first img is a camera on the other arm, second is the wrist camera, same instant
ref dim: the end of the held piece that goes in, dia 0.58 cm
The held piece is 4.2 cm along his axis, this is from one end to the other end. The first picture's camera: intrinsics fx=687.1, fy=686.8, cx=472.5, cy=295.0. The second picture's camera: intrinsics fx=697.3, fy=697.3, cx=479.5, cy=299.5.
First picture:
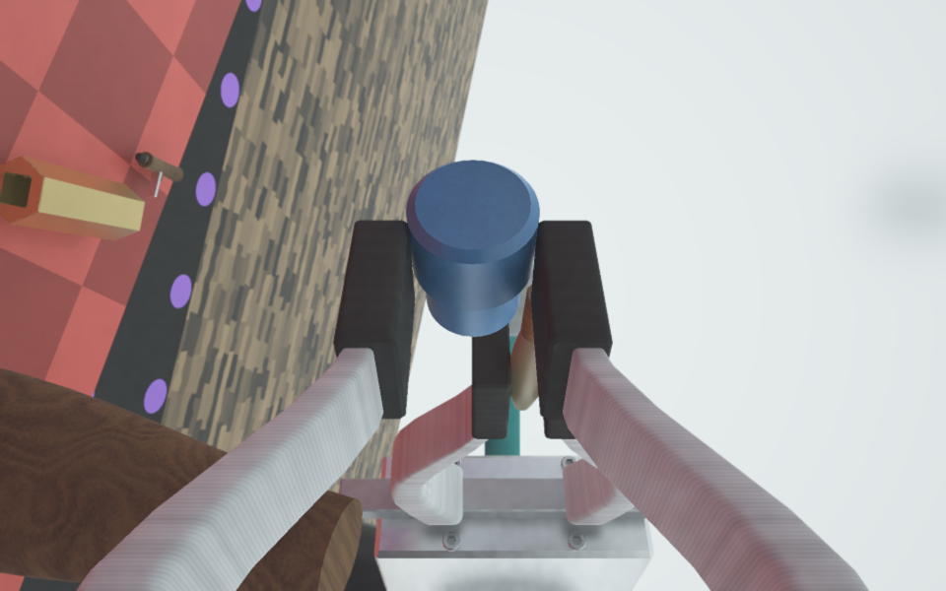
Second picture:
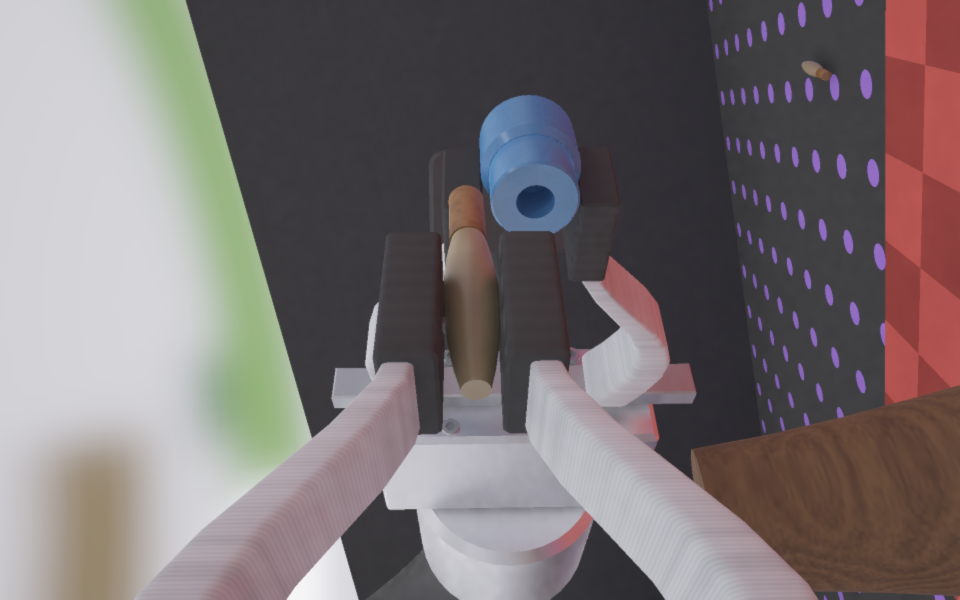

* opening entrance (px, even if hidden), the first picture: x=473, y=297
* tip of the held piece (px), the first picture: x=544, y=293
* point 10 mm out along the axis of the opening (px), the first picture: x=473, y=327
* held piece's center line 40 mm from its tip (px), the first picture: x=523, y=398
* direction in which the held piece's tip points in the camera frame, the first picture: [0.03, -0.56, -0.83]
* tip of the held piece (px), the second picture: x=466, y=199
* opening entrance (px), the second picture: x=535, y=202
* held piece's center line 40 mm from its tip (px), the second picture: x=475, y=377
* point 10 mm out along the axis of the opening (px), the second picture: x=540, y=235
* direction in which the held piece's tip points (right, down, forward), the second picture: [-0.04, -0.67, 0.74]
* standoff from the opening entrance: 0.8 mm
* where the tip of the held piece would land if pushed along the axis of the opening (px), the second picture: x=465, y=197
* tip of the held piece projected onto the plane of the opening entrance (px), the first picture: x=544, y=291

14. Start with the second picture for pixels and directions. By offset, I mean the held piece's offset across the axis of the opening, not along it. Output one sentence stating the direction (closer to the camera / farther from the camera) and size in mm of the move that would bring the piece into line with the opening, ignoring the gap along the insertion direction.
Move it 2.1 mm farther from the camera.

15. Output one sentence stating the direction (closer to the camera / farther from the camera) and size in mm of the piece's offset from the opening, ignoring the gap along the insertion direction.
The piece is 2.1 mm closer to the camera.

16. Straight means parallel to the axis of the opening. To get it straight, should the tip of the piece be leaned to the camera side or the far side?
Lean it 2° to the far side.

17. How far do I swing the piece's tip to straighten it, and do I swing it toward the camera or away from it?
2°, away from the camera

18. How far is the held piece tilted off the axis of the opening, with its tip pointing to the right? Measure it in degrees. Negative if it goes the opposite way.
-1

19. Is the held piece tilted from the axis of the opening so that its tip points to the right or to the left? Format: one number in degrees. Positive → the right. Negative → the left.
-1

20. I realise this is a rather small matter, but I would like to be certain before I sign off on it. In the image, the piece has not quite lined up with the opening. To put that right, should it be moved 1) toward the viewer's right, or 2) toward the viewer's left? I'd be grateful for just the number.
1

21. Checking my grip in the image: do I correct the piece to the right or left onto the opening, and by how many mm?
Right, 11.7 mm

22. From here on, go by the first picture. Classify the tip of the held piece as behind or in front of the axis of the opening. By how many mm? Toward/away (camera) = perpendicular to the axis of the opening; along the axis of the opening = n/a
behind, 2.3 mm

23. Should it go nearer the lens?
Yes
